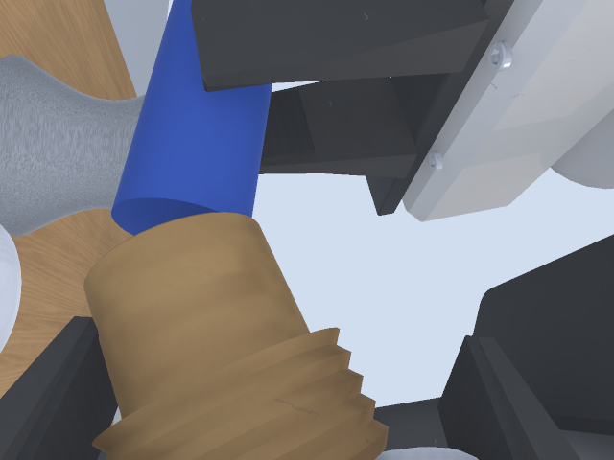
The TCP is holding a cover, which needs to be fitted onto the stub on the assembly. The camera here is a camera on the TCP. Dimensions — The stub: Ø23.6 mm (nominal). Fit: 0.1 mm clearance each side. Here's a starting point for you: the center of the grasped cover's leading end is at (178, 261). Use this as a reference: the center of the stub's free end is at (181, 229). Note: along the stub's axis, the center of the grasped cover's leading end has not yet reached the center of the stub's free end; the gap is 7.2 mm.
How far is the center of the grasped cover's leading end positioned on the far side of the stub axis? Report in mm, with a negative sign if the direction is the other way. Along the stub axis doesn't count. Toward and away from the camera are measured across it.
-4.4
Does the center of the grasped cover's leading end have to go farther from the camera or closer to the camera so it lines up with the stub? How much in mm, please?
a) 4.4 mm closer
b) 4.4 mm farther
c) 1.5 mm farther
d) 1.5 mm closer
b
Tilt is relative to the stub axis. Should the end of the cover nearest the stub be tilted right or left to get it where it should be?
right
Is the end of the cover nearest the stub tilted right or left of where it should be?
left
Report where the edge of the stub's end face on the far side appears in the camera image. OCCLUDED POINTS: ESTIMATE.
(177, 249)
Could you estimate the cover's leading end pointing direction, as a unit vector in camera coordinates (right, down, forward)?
[-0.43, -0.83, 0.35]
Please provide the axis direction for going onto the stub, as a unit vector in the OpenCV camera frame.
[0.09, -0.91, 0.39]
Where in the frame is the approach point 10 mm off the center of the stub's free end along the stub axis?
(169, 283)
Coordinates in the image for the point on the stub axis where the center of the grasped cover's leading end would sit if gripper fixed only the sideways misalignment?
(173, 268)
